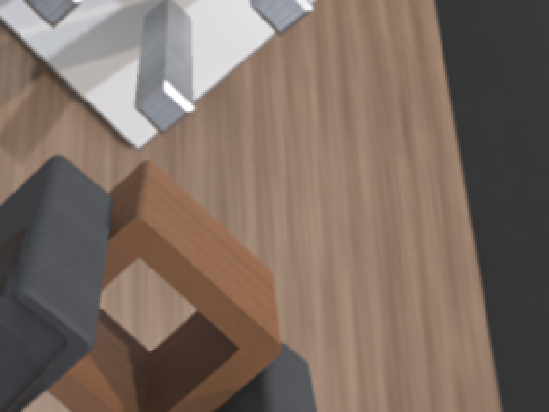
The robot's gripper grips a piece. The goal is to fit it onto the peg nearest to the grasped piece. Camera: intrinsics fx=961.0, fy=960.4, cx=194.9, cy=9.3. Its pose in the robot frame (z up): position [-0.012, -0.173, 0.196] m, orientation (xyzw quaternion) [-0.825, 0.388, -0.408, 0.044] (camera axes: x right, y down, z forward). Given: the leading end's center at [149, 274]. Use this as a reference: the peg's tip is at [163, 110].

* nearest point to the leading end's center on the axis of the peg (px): [155, 299]
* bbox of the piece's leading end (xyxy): [22, 155, 276, 385]
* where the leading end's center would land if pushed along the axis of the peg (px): [159, 91]
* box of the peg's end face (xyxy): [140, 89, 186, 131]

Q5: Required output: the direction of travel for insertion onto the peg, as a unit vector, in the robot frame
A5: [0.86, 0.00, -0.51]

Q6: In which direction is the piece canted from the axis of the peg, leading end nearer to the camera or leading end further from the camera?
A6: further

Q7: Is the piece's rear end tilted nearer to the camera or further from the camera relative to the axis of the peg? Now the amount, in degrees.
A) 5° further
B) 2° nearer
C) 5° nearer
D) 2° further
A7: C
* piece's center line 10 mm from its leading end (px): [144, 315]
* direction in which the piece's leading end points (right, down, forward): [0.02, -0.24, 0.97]

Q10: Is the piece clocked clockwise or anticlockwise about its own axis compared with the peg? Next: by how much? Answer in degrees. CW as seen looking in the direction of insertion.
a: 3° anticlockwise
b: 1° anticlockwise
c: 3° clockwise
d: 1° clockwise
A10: a

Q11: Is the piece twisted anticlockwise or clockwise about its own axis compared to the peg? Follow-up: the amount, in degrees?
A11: 3° anticlockwise

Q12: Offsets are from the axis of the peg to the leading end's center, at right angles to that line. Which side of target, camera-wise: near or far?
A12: Near.

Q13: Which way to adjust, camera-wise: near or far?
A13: Far.

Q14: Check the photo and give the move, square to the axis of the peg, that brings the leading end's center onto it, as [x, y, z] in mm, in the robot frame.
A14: [-1.1, -3.5, -1.8]
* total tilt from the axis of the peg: 5°
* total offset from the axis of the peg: 0.0041 m
